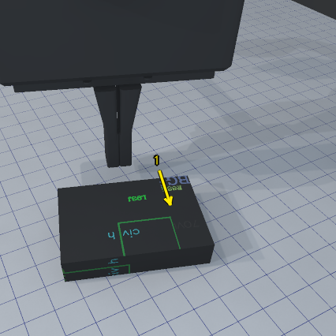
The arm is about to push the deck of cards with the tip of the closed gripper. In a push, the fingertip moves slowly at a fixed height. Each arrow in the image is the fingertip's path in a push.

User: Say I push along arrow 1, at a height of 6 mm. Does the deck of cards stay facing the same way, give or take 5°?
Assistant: No
